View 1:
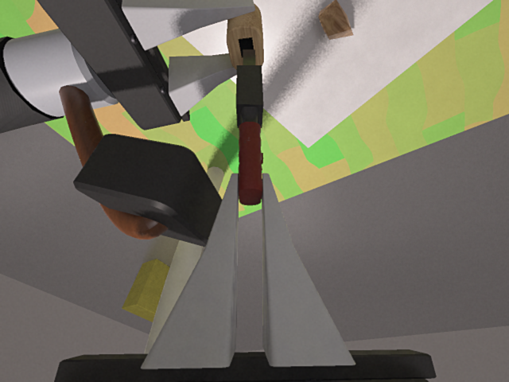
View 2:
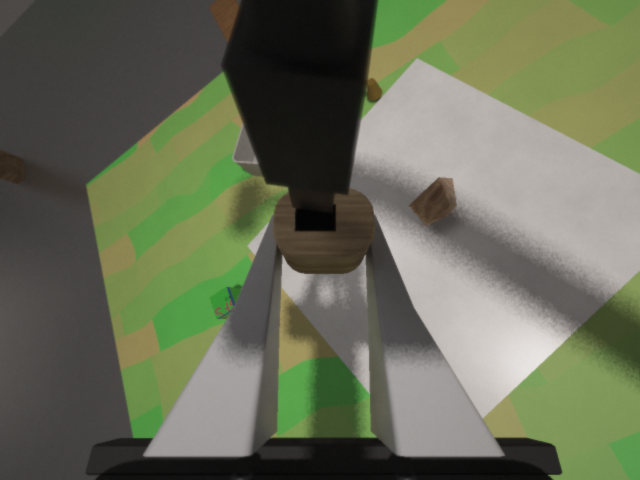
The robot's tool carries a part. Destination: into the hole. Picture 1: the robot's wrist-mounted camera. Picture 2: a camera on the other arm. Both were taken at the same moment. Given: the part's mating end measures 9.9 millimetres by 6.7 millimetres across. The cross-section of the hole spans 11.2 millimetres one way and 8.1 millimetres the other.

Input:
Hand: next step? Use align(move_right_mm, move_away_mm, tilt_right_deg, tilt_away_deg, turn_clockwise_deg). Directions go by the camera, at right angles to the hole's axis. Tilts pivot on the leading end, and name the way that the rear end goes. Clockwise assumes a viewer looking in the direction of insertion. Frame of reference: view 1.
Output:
align(-1.4, 0.2, 0, 0, -8)

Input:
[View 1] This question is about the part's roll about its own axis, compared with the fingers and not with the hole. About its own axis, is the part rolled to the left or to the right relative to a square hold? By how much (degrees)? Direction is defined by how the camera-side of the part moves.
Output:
0 deg
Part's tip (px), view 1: [249, 57]
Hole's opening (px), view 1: [246, 47]
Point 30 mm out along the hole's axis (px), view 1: [246, 84]
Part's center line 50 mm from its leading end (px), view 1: [249, 127]
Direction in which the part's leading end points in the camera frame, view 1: [-0.02, -0.90, 0.44]
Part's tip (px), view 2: [314, 198]
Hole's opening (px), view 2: [315, 217]
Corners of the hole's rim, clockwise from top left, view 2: [295, 203], [335, 203], [336, 231], [294, 231]
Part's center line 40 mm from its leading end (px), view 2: [305, 57]
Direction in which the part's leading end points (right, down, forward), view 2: [0.00, 0.30, 0.95]
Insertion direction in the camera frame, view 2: [0.00, 0.29, 0.96]
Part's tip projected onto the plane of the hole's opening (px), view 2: [315, 212]
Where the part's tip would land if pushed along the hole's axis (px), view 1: [249, 47]

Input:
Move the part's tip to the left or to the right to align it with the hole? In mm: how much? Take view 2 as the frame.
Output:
0 mm
